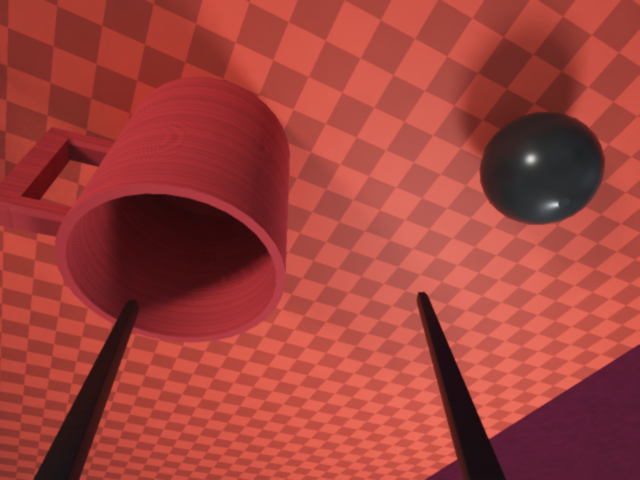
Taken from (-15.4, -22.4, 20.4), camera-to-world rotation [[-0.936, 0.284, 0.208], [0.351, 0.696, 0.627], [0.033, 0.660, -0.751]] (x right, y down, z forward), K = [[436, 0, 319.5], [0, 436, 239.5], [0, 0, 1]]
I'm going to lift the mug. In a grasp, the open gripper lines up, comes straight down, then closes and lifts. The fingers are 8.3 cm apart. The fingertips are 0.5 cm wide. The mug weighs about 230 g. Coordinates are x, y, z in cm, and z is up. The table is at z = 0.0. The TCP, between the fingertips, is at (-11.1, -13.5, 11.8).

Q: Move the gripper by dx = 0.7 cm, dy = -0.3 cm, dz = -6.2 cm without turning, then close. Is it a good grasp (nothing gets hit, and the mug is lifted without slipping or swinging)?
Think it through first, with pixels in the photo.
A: Open fingertips: (161, 184) and (367, 179)
Their height above the table: 5.5 cm
Way in: clear.
The fingers overlap it by 3.3 cm from their tips.
Width at the pads: 0.6 cm
Once gripped, the pads press on it head-on.
Weight: about 230 g
Center of mass: (185, 193), 4.4 cm horizontally from the middle of where it's gripped
The pads can hold that.
Answer: Yes.
